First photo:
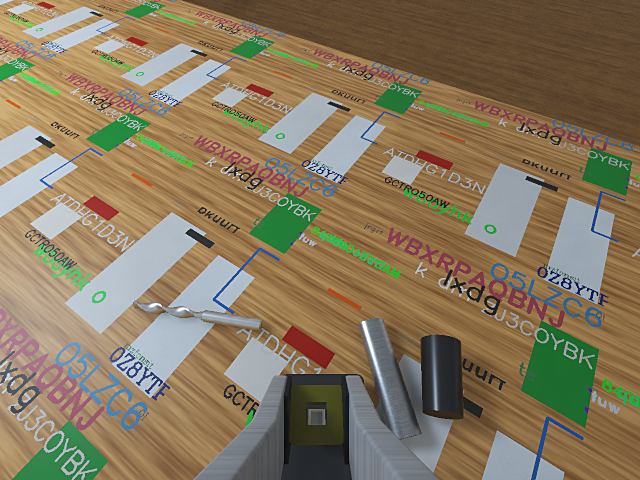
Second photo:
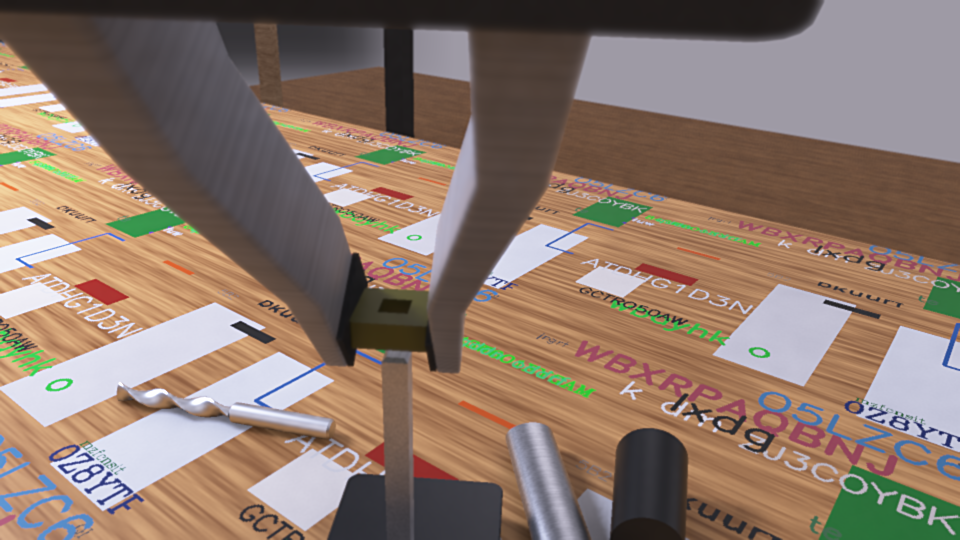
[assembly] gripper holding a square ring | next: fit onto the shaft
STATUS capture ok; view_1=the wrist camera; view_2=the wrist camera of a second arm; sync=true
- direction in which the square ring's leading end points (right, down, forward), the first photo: [0.00, 0.58, 0.82]

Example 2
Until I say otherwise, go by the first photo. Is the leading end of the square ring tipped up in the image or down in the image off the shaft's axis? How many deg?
0°
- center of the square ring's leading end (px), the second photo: (395, 332)
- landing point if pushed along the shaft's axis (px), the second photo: (396, 353)
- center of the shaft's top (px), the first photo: (316, 417)
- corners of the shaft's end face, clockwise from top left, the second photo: (389, 347), (407, 348), (404, 358), (385, 356)
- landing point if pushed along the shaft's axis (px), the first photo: (316, 418)
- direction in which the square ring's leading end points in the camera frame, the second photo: [-0.03, 0.91, 0.41]
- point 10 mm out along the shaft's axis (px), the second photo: (395, 314)
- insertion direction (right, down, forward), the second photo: [-0.03, 0.91, 0.41]
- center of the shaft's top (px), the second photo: (396, 352)
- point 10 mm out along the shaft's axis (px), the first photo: (316, 413)
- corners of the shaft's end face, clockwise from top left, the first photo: (310, 411), (322, 411), (322, 424), (310, 424)

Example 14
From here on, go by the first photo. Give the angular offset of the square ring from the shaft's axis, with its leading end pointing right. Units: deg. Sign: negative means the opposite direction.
0
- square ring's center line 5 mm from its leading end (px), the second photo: (395, 312)
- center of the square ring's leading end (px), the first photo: (316, 416)
